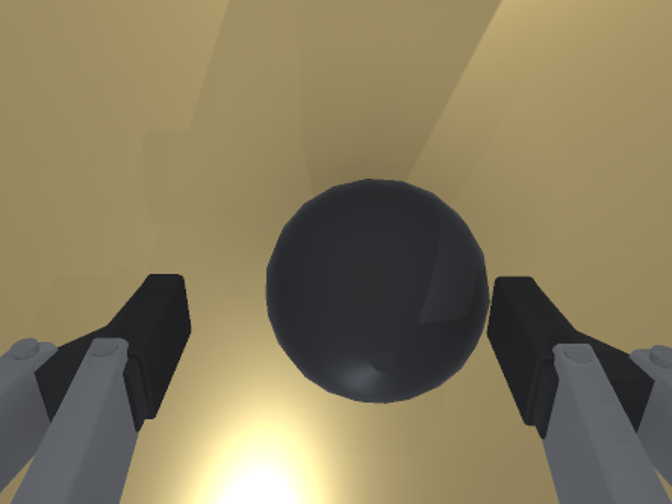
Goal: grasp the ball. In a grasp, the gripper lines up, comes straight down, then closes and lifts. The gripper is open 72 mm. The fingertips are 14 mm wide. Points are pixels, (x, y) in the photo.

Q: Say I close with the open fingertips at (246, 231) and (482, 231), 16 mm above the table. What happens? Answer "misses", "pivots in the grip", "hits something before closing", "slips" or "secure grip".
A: secure grip
